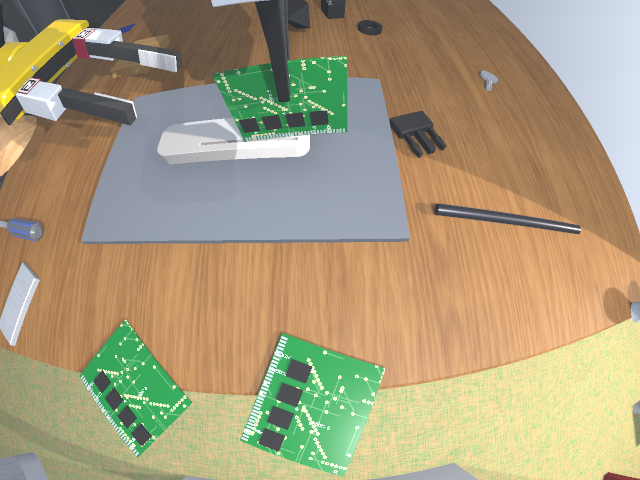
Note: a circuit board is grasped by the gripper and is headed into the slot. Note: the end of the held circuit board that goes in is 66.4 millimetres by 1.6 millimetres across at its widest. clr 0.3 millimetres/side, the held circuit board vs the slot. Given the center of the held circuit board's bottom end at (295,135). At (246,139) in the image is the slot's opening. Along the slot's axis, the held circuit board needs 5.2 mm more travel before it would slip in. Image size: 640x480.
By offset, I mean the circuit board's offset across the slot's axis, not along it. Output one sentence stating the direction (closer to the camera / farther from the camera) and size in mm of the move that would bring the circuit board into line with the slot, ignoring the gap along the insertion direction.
Move it 9.2 mm farther from the camera.
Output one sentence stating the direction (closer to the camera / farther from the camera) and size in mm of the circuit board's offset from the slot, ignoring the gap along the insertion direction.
The circuit board is 9.2 mm closer to the camera.
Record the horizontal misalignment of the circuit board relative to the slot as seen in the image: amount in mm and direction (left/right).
31.3 mm right
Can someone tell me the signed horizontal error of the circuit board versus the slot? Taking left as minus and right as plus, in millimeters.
+31.3 mm
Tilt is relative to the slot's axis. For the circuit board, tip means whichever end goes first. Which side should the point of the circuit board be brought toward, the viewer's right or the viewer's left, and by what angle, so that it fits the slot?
The viewer's left, 6.1°
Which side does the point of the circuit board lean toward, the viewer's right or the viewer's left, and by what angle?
The viewer's right, 6.1°
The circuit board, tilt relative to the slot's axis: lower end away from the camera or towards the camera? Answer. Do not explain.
Away
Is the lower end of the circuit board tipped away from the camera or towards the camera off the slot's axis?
Away
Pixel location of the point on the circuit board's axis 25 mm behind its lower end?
(288,108)
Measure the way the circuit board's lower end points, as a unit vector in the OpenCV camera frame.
[0.08, 0.30, 0.95]
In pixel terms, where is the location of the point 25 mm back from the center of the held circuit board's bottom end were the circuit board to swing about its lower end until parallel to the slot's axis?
(292,106)
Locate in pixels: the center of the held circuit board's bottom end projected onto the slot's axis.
(245,134)
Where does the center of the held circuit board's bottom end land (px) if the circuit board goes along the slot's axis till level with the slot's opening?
(295,140)
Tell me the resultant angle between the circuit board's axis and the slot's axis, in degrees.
6.7°
